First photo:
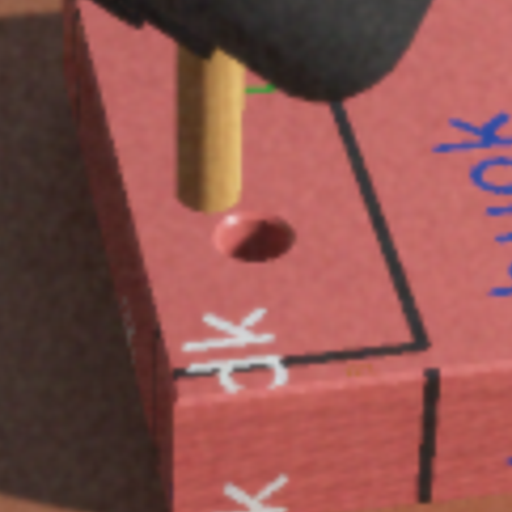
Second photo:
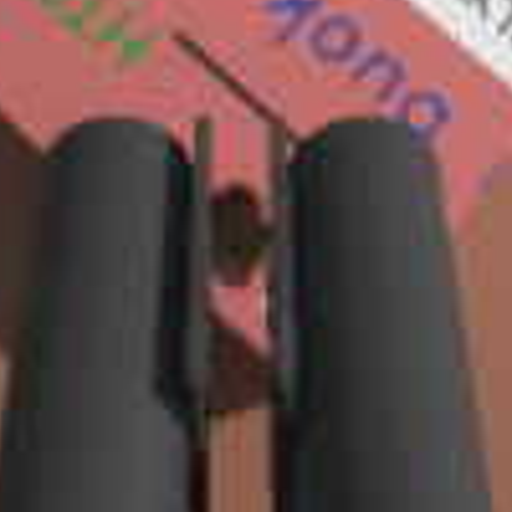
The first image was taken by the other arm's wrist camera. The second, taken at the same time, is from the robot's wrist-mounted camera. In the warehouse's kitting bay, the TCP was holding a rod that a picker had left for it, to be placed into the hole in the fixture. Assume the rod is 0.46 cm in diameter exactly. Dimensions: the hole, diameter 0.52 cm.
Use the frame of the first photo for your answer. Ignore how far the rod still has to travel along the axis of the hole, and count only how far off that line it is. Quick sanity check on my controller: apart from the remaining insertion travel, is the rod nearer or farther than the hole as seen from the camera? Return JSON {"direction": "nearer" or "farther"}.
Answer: {"direction": "nearer"}
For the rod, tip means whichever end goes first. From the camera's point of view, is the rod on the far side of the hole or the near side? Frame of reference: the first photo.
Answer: The near side
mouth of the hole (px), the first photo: (254, 236)
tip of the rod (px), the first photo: (207, 193)
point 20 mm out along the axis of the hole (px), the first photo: (258, 11)
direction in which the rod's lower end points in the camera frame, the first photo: [0.00, 0.75, 0.66]
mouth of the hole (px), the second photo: (232, 209)
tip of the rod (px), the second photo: (237, 266)
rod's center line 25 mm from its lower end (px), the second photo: (240, 240)
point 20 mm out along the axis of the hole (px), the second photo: (231, 184)
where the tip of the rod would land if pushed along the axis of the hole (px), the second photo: (237, 272)
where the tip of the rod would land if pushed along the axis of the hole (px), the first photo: (207, 282)
